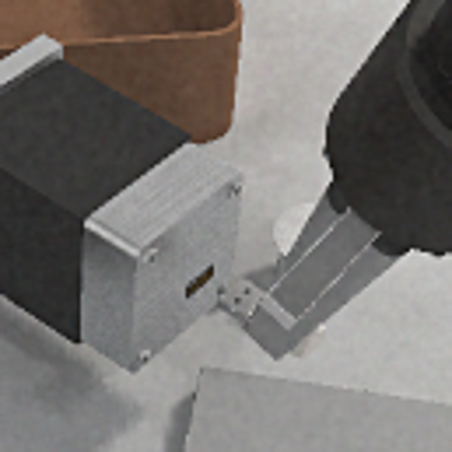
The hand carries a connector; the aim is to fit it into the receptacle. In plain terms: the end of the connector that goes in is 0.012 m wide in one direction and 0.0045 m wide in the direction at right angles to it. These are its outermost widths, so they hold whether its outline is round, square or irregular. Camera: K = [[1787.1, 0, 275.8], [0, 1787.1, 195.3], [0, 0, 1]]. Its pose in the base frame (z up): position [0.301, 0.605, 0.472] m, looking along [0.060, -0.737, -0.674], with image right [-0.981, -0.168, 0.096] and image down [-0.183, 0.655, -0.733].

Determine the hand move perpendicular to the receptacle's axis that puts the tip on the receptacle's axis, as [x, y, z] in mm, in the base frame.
[-0.5, -0.9, -4.6]
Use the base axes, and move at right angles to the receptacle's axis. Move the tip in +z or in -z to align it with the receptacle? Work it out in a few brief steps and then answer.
Move down in the image ≈ 2.1 mm, along [0.36, 0.69, -0.63]
Move away from the camera ≈ 4.2 mm, along [-0.29, -0.56, -0.78]
z: 2.1 × -0.63 + 4.2 × -0.78 = -4.6 mm
So: -z
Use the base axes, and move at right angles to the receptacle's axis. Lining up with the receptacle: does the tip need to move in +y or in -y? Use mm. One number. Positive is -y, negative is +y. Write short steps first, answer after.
Move down in the image ≈ 2.1 mm, along [0.36, 0.69, -0.63]
Move away from the camera ≈ 4.2 mm, along [-0.29, -0.56, -0.78]
y: 2.1 × 0.69 + 4.2 × -0.56 = -0.9 mm
So: 0.9
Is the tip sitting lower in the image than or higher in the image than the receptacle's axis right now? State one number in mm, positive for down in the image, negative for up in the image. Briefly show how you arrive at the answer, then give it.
Tip at (228, 292), receptacle at (199, 281)
Gap along the axis ≈ 12.7 mm
Pushed straight in, it lands at (198, 273)
Its miss has a component of 6.2 px up in the image
Scale that way ≈ 3.05 px/mm
Offset = 6.2 / 3.05 = 2.0 mm
So: -2.0
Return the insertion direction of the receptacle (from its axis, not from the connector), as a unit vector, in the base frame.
[0.89, -0.46, 0.00]
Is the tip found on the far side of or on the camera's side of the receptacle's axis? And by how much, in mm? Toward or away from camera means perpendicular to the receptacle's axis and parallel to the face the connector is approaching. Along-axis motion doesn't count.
Hard to tell from this view: somewhere between 10.0 mm to the camera's side and 2.0 mm to the far side. I'd look again from closer, or from another side.
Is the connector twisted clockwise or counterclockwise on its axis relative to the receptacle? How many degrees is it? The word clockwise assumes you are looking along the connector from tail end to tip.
Hard to tell from this view: probably between 24° clockwise and 20° counterclockwise. A closer look or another angle would help.
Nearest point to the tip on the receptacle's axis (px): (229, 300)
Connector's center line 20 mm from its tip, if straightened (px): (277, 322)
